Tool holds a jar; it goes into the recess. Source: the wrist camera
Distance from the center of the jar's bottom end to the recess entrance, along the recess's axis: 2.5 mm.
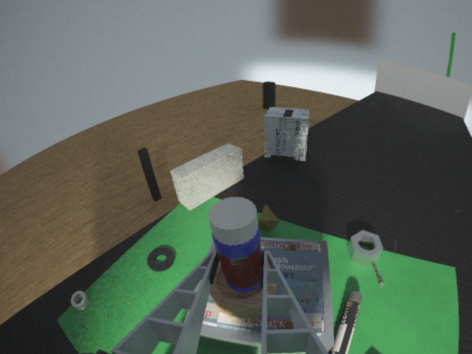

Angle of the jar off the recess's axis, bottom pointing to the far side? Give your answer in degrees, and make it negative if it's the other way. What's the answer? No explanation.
-1
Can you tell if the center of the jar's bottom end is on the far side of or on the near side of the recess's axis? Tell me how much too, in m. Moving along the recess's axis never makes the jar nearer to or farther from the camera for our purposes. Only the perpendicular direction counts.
Near side, 0.0036 m
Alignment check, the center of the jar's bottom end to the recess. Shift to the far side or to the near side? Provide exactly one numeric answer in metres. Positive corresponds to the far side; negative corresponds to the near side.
+0.0036
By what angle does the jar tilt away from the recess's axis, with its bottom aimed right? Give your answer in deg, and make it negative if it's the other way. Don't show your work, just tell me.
+1
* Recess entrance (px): (240, 275)
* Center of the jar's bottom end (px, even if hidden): (244, 277)
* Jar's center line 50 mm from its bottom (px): (235, 232)
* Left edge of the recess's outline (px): (216, 278)
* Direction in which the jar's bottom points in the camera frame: [0.03, 0.84, 0.54]
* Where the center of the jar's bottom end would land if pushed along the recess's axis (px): (244, 279)
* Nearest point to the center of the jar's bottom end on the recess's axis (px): (240, 274)
